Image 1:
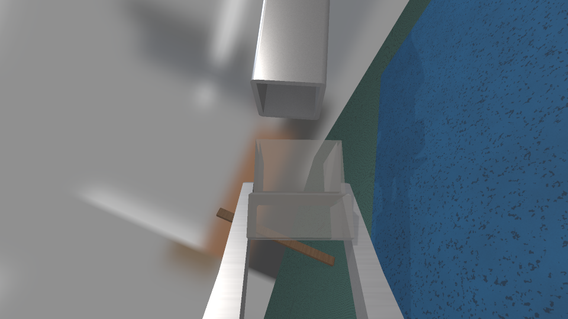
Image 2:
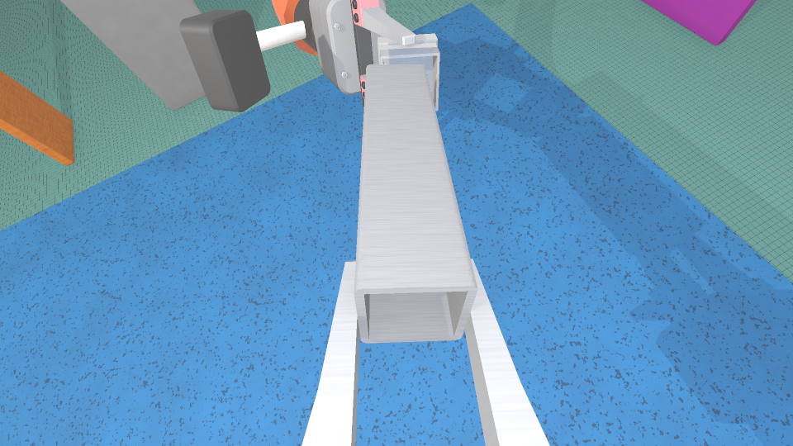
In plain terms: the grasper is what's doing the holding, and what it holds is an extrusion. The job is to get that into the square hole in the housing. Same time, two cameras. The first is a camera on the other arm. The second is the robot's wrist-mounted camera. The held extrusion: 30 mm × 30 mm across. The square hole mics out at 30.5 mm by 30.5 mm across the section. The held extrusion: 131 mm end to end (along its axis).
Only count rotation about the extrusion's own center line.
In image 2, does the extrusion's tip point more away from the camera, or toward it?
Away
